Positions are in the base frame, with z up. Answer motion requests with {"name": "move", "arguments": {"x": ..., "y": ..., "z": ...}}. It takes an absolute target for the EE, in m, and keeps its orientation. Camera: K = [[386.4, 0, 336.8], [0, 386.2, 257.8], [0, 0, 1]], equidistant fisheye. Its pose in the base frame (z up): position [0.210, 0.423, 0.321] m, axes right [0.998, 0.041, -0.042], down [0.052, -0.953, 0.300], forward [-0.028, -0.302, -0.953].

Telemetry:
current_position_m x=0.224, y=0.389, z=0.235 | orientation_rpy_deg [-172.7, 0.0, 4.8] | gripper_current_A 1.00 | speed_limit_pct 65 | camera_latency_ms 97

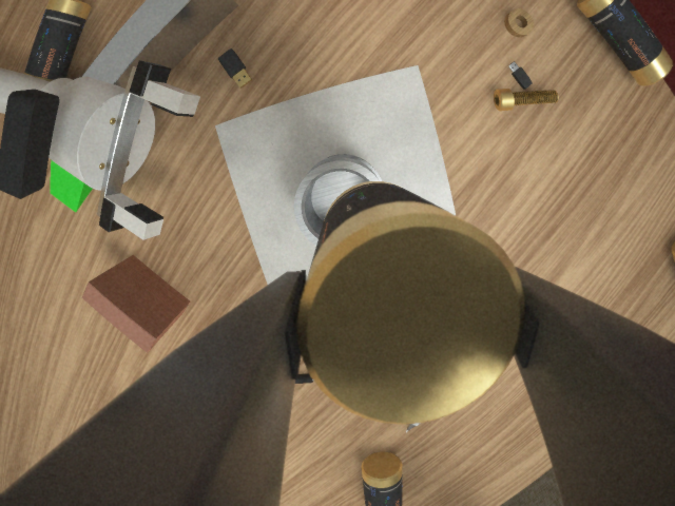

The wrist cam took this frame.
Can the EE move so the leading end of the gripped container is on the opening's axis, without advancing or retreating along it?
{"name": "move", "arguments": {"x": 0.206, "y": 0.384, "z": 0.235}}
